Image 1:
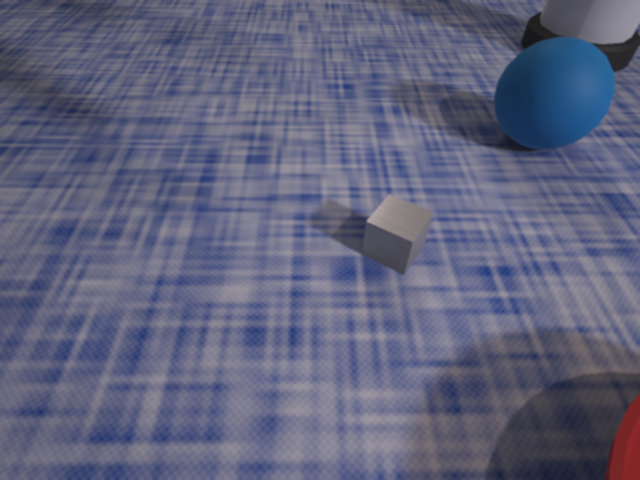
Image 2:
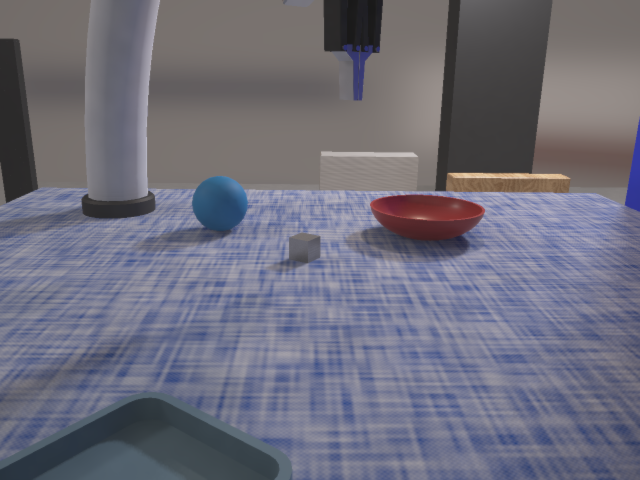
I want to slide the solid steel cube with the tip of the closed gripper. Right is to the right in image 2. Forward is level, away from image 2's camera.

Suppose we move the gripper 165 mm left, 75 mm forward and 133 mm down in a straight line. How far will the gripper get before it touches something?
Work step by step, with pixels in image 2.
Path of the gripper's tip: [350, 99] to [198, 214]
Height above the table: 152 mm to 19 mm
After 168 mm, a finger hits the ball at [231, 187].
Answer: About 168 mm
